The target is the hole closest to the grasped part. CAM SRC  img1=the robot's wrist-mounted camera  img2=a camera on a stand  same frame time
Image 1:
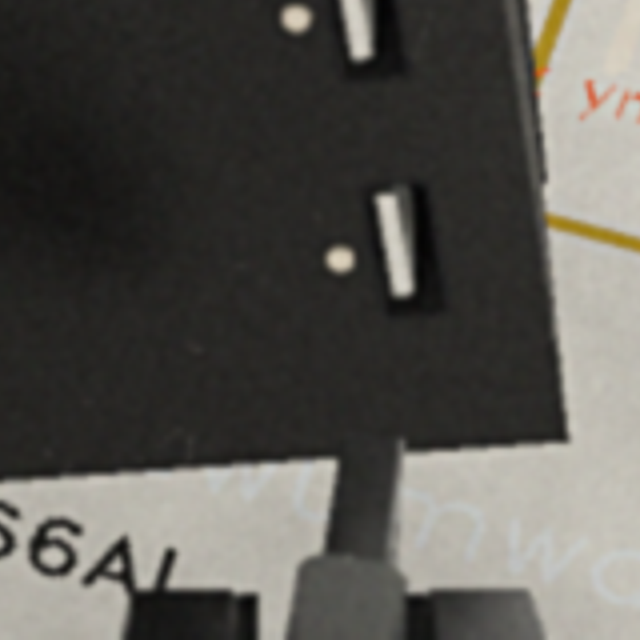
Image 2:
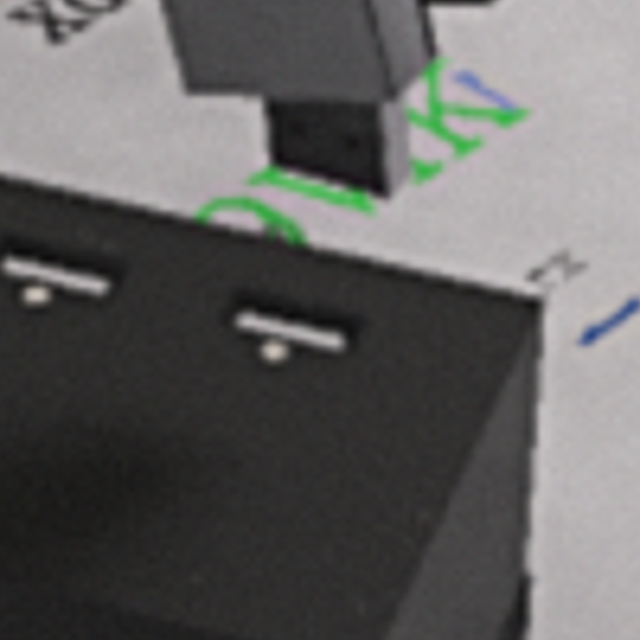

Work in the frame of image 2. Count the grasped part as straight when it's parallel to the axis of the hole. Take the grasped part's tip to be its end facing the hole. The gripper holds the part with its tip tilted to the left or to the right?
The tip is tilted to the right.
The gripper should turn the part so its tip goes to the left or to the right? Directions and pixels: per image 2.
So the tip goes to the left.
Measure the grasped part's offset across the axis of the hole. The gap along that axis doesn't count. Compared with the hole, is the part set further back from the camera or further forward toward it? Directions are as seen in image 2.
Further forward
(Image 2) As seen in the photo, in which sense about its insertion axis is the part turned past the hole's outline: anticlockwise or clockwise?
clockwise
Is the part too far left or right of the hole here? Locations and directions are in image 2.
right
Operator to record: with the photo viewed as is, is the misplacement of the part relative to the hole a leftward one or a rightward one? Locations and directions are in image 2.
Rightward
